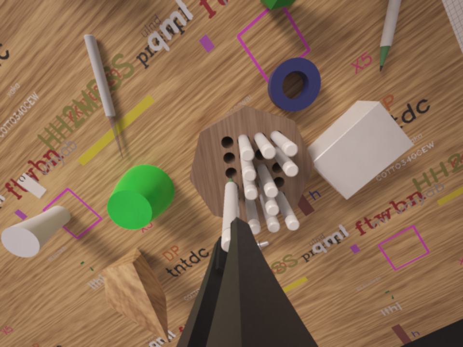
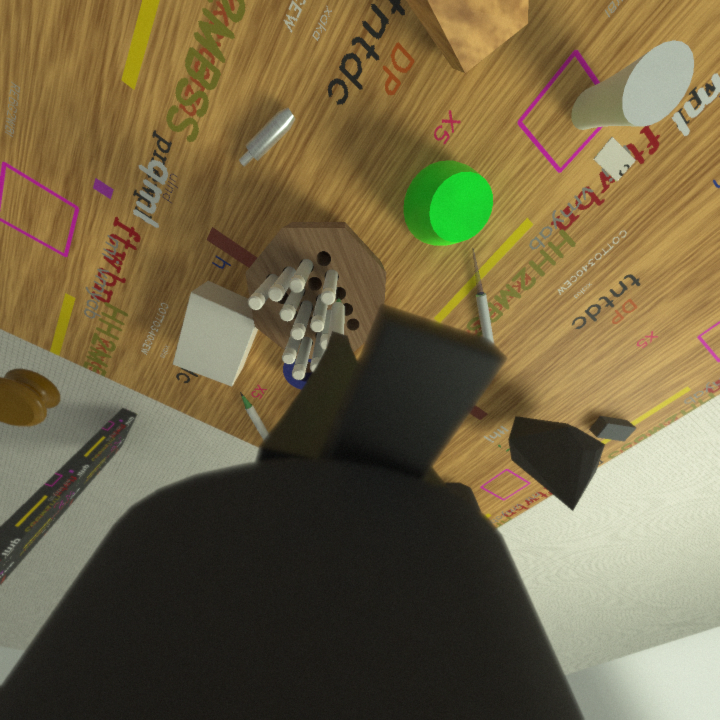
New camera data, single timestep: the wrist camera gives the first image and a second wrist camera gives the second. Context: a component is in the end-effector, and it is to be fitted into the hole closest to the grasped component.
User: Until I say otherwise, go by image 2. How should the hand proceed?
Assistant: It's lined up and straight, so slide it straight in.
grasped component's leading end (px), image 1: [231, 177]
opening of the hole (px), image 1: [231, 173]
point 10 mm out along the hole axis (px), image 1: [231, 176]
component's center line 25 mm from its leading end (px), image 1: [231, 189]
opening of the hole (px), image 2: [339, 293]
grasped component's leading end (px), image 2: [338, 298]
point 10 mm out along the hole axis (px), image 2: [338, 297]
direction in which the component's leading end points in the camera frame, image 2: [-0.01, -0.50, 0.87]
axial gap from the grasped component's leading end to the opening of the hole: 11.6 mm
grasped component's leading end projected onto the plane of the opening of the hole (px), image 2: [339, 293]
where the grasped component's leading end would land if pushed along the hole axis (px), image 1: [231, 173]
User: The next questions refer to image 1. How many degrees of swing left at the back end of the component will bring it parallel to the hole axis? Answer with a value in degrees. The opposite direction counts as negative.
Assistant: 0
